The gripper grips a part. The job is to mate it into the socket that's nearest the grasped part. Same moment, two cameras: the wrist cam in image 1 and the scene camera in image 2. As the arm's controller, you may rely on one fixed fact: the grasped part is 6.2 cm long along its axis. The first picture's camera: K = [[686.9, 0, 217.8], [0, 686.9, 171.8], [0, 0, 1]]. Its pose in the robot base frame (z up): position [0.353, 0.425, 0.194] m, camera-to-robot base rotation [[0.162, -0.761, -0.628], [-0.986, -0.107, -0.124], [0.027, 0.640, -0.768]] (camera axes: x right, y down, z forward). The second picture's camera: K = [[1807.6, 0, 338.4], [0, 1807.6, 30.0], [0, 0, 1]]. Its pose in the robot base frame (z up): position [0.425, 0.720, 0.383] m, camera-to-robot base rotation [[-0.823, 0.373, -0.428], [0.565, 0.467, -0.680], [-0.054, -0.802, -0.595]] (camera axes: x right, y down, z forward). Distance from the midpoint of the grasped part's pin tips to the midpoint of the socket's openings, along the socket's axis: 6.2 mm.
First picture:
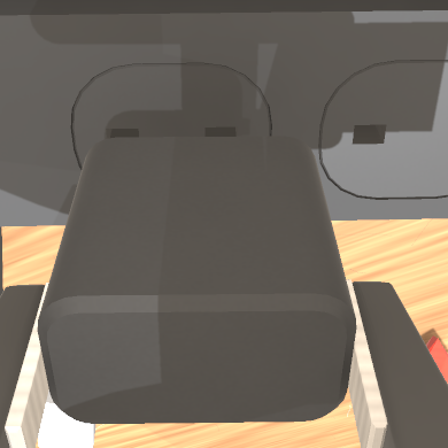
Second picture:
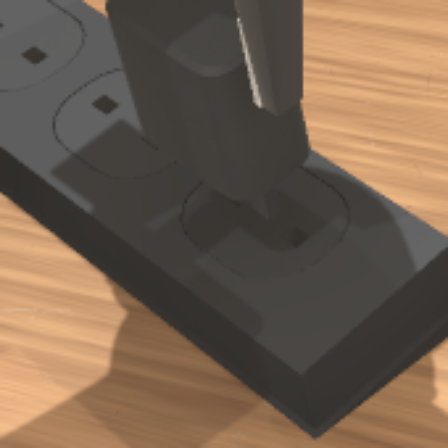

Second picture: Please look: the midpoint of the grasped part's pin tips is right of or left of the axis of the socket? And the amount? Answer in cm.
0.48 cm left

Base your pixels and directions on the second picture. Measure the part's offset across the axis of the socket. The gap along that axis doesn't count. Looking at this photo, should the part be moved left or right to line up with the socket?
It should be moved right.

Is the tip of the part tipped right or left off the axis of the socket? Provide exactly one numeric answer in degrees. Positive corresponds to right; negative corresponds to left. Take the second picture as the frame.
-1

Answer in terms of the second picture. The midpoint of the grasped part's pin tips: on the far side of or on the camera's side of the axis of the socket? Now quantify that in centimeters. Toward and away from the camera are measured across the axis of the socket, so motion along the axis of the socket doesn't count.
0.48 cm to the far side

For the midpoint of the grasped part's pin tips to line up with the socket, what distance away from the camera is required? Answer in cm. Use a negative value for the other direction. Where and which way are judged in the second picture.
-0.48

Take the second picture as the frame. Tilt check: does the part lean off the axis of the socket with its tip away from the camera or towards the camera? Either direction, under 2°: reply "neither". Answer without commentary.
neither
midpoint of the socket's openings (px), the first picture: [172, 137]
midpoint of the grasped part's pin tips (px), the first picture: [201, 144]
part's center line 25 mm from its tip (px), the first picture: [200, 212]
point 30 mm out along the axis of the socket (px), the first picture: [167, 216]
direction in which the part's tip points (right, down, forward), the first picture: [-0.01, -0.54, 0.84]
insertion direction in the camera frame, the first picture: [-0.03, -0.53, 0.85]
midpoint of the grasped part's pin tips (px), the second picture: [238, 190]
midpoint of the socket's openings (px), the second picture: [264, 215]
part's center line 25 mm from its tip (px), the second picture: [220, 122]
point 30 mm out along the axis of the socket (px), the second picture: [242, 133]
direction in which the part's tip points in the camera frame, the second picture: [0.14, 0.73, 0.67]
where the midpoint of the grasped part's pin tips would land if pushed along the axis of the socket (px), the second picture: [242, 207]
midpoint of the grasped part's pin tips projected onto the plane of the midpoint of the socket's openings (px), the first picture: [201, 130]

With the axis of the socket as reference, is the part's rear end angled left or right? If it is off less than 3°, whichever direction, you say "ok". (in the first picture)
ok
